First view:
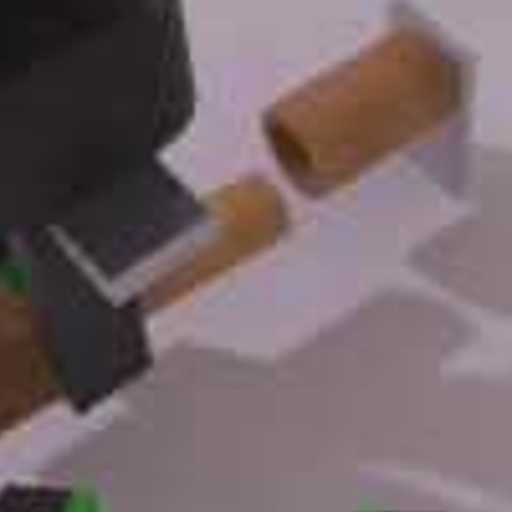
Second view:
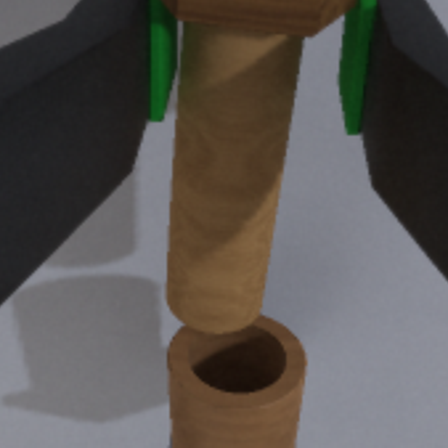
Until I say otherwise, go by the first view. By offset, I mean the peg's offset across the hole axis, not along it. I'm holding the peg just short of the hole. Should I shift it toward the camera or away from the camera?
I should shift it toward the camera.
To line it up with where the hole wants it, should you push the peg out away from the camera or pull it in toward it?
Pull in
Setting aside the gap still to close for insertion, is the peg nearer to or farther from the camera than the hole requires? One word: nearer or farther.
farther
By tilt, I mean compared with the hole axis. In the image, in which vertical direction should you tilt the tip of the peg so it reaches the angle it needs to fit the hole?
Up
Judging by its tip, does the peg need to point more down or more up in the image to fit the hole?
up
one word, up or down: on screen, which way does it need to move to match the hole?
up
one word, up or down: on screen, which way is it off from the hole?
down
